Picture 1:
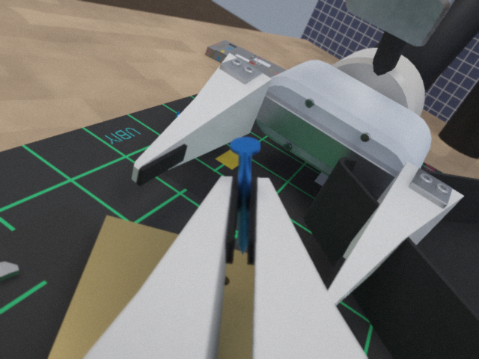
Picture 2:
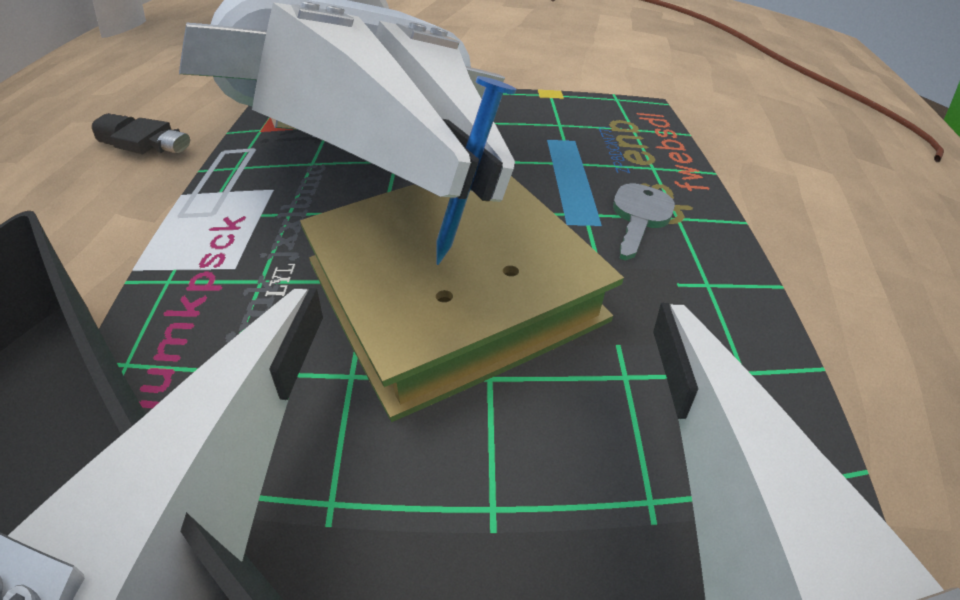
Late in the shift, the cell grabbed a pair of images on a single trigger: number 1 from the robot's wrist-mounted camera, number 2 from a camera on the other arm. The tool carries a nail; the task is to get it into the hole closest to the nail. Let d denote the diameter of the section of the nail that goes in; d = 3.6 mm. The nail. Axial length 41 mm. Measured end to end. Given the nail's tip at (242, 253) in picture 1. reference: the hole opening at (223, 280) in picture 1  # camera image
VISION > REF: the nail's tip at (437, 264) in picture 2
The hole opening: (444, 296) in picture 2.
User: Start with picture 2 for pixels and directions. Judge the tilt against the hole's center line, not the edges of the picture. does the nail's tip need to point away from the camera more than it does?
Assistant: yes
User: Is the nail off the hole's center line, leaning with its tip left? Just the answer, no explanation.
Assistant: Yes
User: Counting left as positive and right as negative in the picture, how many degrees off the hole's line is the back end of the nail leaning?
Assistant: -18°
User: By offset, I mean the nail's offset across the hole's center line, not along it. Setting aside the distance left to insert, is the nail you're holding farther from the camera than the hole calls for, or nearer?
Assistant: Nearer
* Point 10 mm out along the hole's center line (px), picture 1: (234, 260)
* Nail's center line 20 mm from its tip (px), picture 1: (243, 206)
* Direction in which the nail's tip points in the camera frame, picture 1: [-0.01, 0.80, 0.60]
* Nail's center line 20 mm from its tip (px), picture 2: (464, 181)
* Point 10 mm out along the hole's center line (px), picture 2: (443, 264)
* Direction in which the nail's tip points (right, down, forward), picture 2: [-0.30, 0.81, 0.50]
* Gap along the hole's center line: 12 mm
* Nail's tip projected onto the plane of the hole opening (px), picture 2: (439, 303)
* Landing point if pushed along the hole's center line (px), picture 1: (229, 278)
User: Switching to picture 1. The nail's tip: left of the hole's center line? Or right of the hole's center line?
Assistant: Right
